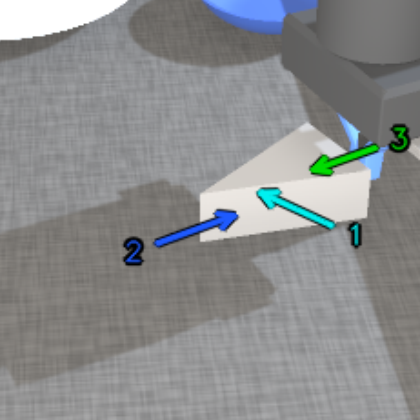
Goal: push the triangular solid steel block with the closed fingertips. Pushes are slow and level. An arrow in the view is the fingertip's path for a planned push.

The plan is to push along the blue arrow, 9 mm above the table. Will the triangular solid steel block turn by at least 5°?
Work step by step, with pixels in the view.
The push goes from [157, 243] to [233, 215].
In the view, it goes mostly right.
The center of mass is at [292, 185]. Projected to the push's height, it's at [292, 194].
The push's line passes through the center of mass.
Pushing right, through the center of mass, slides it with almost no turn.
Answer: No
